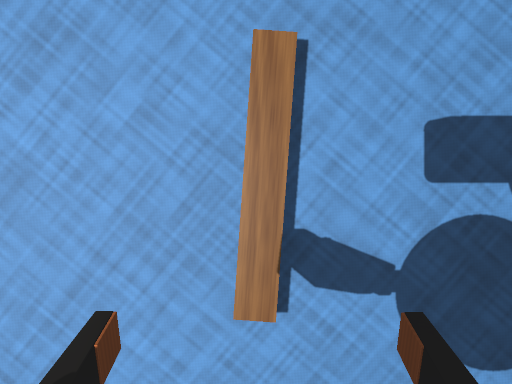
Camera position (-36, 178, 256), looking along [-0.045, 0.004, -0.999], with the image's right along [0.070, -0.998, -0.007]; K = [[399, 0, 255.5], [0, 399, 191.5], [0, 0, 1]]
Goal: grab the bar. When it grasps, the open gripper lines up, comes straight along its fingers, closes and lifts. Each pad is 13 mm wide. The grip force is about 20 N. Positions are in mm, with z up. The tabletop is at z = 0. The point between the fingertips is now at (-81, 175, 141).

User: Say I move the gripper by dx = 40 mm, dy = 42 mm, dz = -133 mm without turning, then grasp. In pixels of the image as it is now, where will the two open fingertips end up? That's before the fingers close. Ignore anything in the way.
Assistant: (130, 179) and (262, 179)

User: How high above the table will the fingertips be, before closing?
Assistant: 9 mm

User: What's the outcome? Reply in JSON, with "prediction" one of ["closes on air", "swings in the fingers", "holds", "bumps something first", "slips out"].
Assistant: {"prediction": "bumps something first"}

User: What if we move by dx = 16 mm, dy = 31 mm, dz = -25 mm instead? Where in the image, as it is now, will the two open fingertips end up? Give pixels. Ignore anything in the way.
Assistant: (59, 253) and (290, 254)

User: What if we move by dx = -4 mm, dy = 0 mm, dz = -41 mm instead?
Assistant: (154, 298) and (361, 299)

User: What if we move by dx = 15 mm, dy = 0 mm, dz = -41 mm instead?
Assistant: (157, 253) and (365, 253)

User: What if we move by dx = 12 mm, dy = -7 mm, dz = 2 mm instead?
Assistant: (145, 292) and (430, 293)

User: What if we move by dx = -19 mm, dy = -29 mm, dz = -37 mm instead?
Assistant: (225, 345) and (437, 346)
